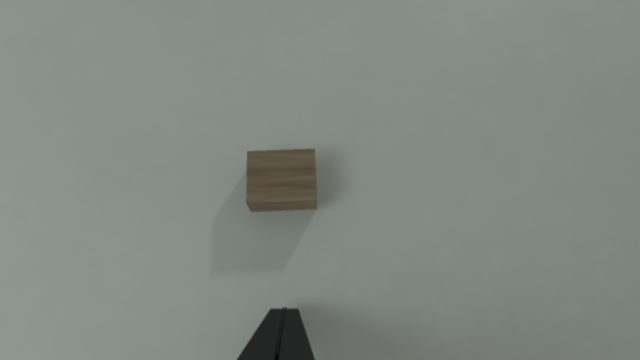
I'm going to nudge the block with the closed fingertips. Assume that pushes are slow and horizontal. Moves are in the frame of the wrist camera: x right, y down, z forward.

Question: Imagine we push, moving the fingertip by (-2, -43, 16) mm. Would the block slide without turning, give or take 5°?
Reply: Yes
